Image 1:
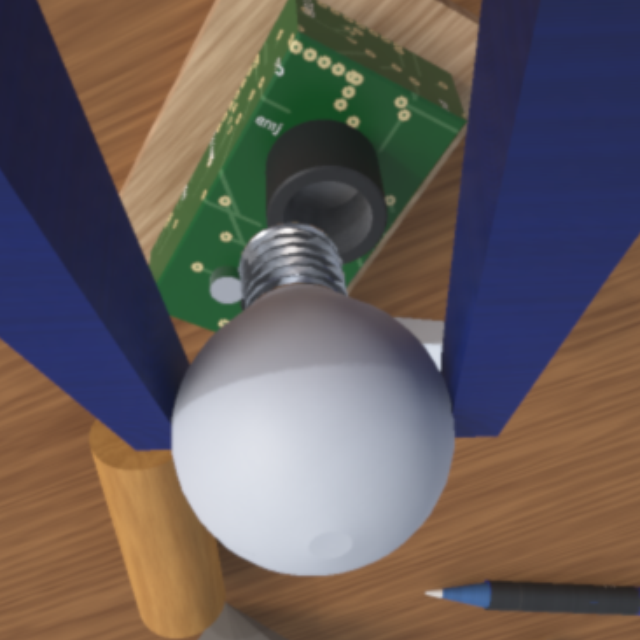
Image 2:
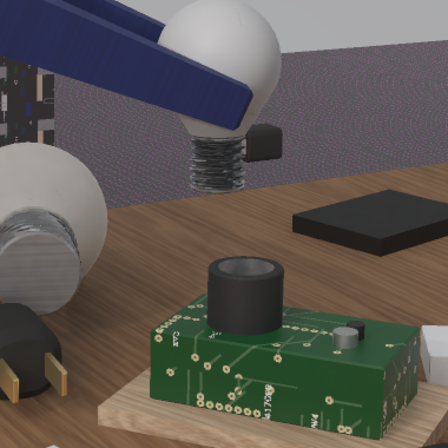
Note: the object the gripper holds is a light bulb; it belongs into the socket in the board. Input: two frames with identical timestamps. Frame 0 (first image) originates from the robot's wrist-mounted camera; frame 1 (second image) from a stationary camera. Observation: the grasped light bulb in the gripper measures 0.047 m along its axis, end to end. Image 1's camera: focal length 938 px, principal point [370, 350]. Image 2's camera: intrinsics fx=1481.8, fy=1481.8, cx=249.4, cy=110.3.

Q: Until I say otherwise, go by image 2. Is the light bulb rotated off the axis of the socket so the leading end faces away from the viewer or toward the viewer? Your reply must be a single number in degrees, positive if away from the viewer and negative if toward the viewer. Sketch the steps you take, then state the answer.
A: Leading end at [217, 188]
30 mm back along its center line: [218, 68]
If it were straight, that would be at [220, 69]
The difference has a component of 1.1 px away from the viewer
At about 0.7 px/mm, that's 1.1 / 0.7 = 1.6 mm
Its back end leans asin(1.6 / 30) = 3° that way, so its leading end points toward the viewer
So: -3
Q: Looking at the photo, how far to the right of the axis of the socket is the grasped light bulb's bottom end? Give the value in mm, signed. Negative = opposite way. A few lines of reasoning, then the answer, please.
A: Leading end at [217, 188], socket at [246, 266]
Gap along the axis ≈ 22.5 mm
Pushed straight in, it lands at [215, 275]
Its miss has a component of 30.2 px to the left
Scale that way ≈ 3.93 px/mm
Offset = 30.2 / 3.93 = 7.7 mm
So: -7.7
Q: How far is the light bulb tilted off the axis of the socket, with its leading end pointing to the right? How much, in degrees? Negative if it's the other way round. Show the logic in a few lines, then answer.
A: Leading end at [217, 188]
30 mm back along its center line: [218, 68]
If it were straight, that would be at [220, 69]
The difference has a component of 2.0 px to the left
At about 4.07 px/mm, that's 2.0 / 4.07 = 0.5 mm
Its back end leans asin(0.5 / 30) = 1° that way, so its leading end points to the right
So: +1
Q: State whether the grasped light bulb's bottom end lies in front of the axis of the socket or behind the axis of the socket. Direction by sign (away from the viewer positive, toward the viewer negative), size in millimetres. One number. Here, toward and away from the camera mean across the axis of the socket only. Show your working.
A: Image 2: leading end at [217, 188], socket at [246, 266]
Image 1: leading end at [289, 262], socket at [327, 219]
Let g be the gap along the axis, d the offset away from image 2's camera, and s the offset to the right in image 2
s ≈ -7.7 mm
In image 2 it looks 19.2 mm out along the axis: 0.95 g + 0.3 d = 19.2
In image 1 it looks -5.7 mm across the axis (right is positive): 0.98 d - 0.21 s = -5.7
Solving: g = 22.6 mm, d = -7.5 mm
So: -7.5
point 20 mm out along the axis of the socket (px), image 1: [335, 298]
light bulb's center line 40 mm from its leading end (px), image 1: [322, 487]
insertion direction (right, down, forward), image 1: [-0.09, -0.67, 0.74]
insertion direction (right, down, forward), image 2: [-0.03, 0.98, 0.20]
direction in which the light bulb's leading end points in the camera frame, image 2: [-0.01, 0.99, 0.15]
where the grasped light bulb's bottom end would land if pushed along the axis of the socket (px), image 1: [285, 174]
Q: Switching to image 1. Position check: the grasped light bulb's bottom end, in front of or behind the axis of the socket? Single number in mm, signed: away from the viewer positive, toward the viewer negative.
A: -8.9
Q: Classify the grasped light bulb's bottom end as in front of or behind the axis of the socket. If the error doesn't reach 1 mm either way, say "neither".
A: in front
